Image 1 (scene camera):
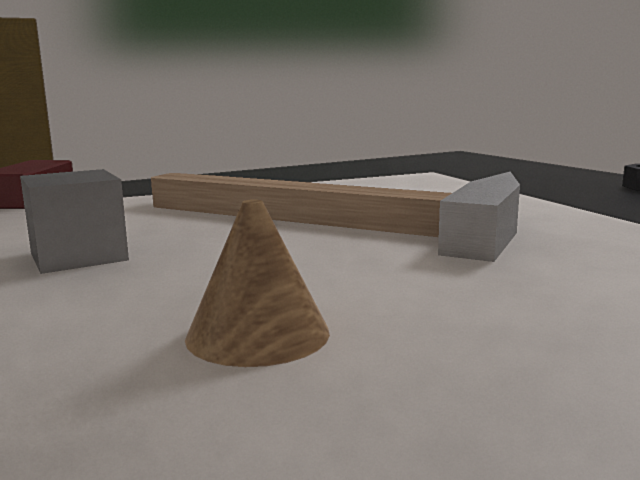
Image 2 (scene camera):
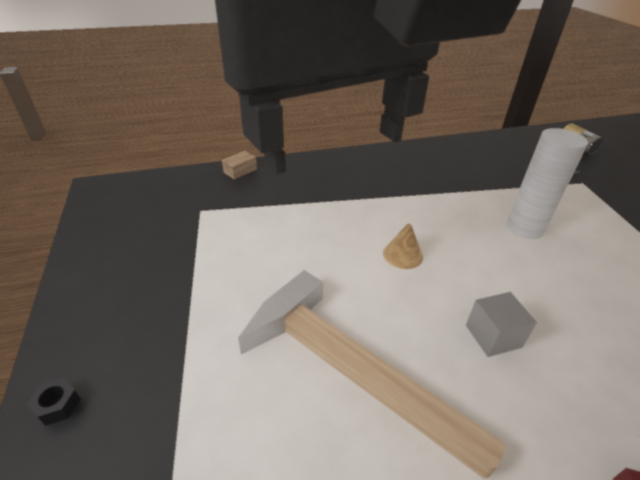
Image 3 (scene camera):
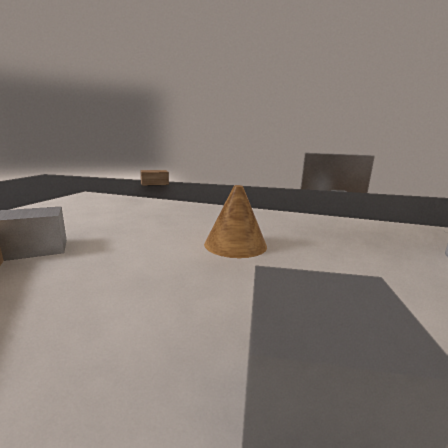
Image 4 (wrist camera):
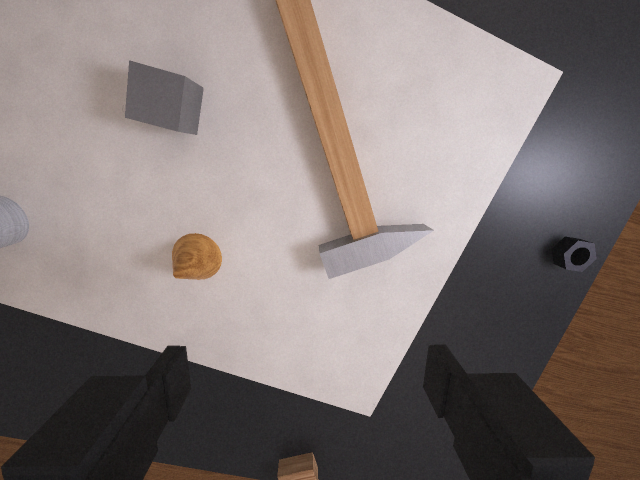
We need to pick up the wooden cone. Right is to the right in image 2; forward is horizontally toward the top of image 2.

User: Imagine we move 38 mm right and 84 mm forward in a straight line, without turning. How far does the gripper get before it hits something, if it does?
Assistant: All the way
